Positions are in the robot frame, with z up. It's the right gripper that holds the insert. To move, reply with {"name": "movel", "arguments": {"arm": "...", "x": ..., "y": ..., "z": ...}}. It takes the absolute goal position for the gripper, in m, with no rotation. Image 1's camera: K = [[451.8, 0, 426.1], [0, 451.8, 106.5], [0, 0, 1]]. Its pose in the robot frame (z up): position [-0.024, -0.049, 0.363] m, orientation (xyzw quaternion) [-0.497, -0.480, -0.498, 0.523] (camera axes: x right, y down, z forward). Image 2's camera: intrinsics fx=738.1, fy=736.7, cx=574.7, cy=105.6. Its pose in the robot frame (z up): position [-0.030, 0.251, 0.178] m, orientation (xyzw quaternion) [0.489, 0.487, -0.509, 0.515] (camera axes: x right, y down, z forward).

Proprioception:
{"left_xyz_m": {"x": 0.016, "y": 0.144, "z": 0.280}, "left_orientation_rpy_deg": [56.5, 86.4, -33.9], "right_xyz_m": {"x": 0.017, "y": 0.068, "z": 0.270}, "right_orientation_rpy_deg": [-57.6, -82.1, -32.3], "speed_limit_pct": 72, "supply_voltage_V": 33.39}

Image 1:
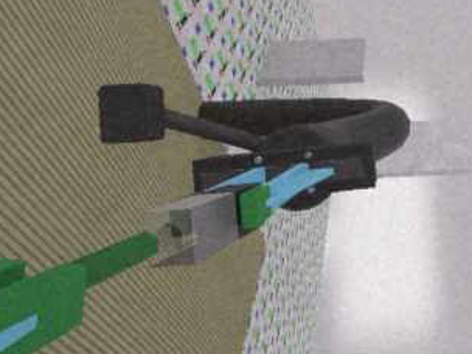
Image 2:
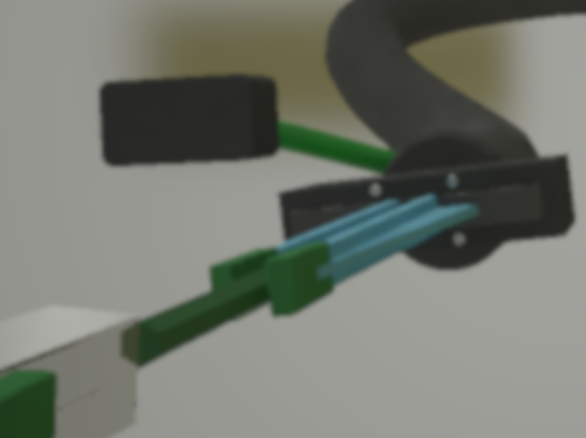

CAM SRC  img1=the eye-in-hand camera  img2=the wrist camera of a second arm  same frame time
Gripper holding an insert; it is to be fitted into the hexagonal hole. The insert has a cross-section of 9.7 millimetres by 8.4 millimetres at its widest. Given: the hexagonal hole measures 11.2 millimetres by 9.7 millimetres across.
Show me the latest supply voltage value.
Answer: 33.39 V

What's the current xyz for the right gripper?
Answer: {"x": 0.017, "y": 0.068, "z": 0.270}

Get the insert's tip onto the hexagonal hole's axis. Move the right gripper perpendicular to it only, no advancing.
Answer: {"name": "movel", "arguments": {"arm": "right", "x": 0.018, "y": 0.068, "z": 0.272}}

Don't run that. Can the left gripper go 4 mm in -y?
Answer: {"name": "movel", "arguments": {"arm": "left", "x": 0.016, "y": 0.140, "z": 0.280}}
